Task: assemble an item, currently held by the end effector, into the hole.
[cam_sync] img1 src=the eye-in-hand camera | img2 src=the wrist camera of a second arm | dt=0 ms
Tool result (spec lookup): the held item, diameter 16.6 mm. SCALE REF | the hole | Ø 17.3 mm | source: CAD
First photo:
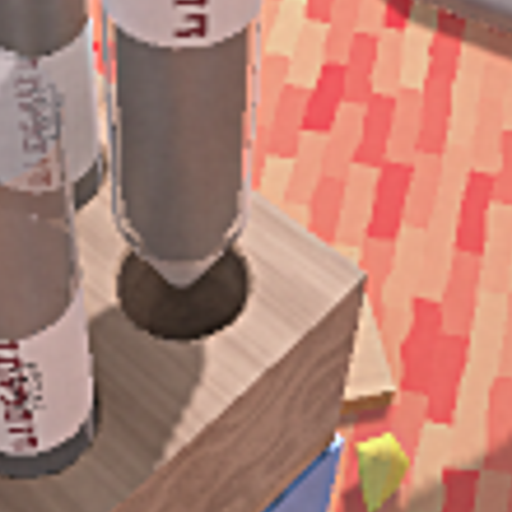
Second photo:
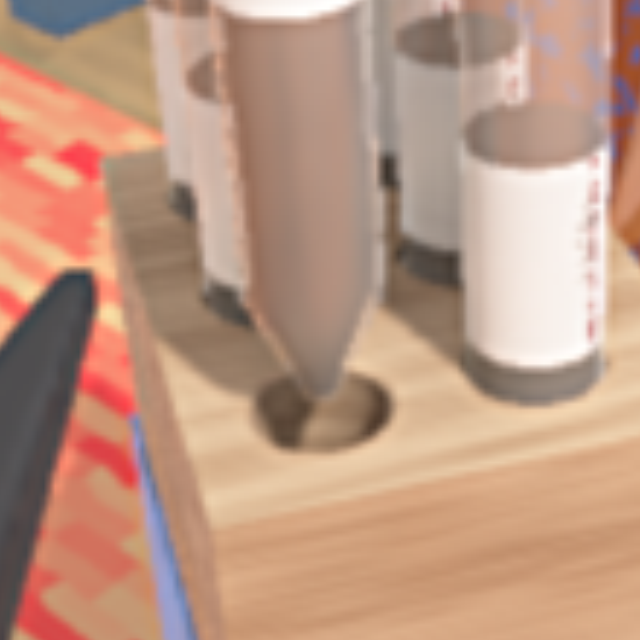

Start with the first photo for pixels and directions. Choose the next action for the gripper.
It's lined up and straight, so push it straight in.
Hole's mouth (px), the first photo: [182, 282]
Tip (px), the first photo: [180, 272]
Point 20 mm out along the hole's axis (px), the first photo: [182, 191]
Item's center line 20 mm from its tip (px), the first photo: [181, 180]
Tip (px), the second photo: [321, 392]
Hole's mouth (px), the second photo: [320, 405]
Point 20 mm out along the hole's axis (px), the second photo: [309, 265]
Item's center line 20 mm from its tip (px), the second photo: [310, 250]
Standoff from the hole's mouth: 2.0 mm
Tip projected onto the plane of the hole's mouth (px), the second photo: [322, 405]
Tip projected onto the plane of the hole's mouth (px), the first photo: [180, 280]

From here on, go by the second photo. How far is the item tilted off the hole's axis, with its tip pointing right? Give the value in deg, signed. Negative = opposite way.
0
